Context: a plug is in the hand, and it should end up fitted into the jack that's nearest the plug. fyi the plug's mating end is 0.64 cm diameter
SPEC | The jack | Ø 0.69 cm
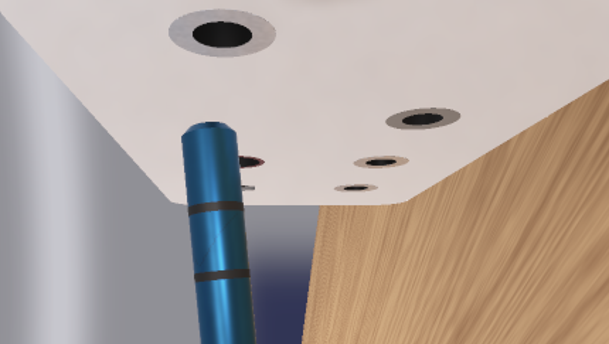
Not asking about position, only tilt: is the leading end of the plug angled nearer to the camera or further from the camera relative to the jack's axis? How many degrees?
0°

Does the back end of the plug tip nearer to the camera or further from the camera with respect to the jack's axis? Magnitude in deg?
0°

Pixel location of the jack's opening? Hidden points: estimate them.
(222, 35)

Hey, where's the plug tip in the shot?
(208, 127)

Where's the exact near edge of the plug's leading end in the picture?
(207, 121)

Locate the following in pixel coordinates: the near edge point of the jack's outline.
(222, 21)

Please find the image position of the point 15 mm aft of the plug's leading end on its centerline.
(220, 258)

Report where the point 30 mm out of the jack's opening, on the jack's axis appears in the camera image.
(222, 297)

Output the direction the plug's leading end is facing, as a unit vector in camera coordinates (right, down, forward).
[-0.09, -1.00, 0.00]

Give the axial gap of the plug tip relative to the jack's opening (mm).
10.6

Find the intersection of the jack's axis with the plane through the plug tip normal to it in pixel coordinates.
(222, 127)

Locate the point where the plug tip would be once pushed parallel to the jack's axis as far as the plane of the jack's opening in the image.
(208, 34)

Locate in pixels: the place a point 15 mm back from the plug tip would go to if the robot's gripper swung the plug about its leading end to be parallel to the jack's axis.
(208, 259)
